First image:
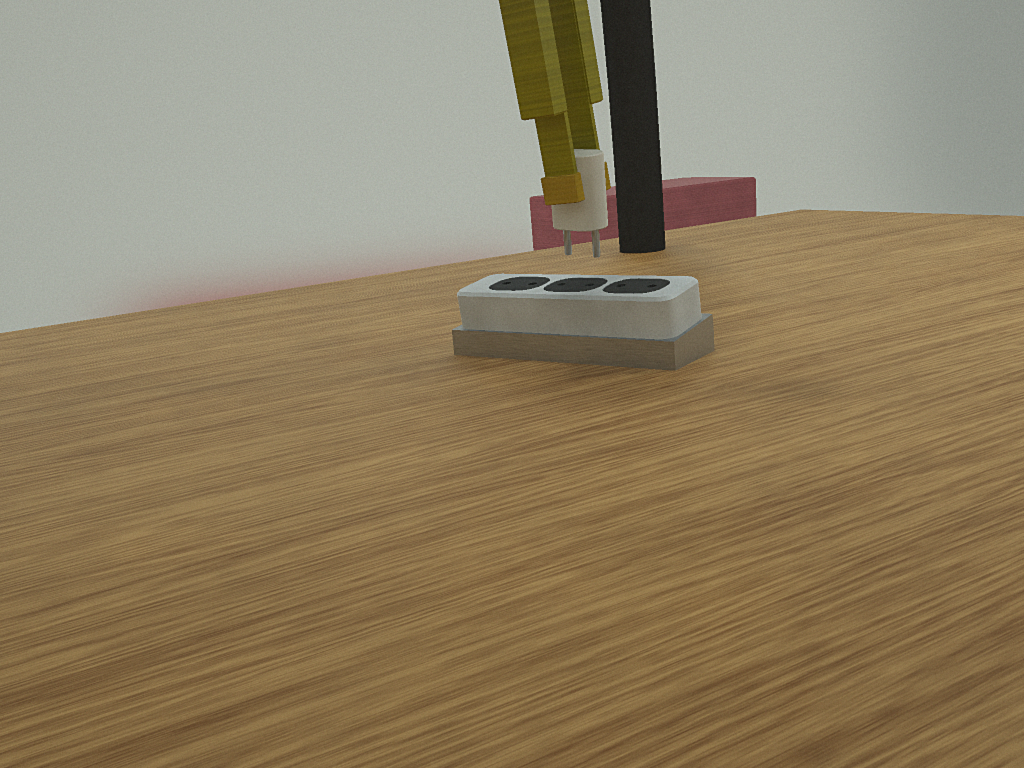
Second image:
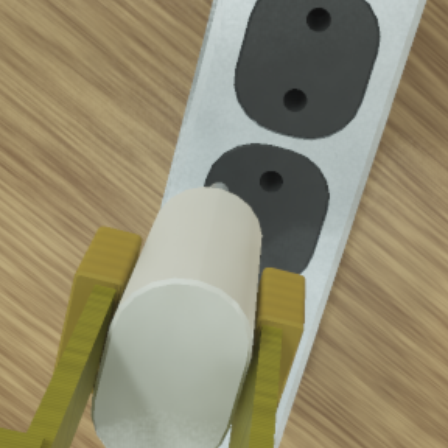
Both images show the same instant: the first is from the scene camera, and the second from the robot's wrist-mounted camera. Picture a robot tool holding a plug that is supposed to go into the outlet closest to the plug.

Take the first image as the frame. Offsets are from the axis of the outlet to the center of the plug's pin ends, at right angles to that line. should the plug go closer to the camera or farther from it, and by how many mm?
closer to the camera, 9.1 mm

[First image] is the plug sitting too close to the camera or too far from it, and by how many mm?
too far from the camera, 9.1 mm

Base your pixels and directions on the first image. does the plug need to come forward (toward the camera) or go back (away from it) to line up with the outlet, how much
forward, 9.1 mm

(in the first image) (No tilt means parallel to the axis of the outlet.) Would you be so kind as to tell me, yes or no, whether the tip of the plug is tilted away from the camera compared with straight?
Yes

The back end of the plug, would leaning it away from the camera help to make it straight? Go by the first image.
Yes

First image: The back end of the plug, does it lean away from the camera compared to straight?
No

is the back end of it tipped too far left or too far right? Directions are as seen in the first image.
right

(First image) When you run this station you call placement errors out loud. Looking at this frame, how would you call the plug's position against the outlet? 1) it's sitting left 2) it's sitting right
2

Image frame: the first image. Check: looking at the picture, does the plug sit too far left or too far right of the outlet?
Too far right

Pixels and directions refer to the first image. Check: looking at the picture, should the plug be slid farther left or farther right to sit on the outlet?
Farther left
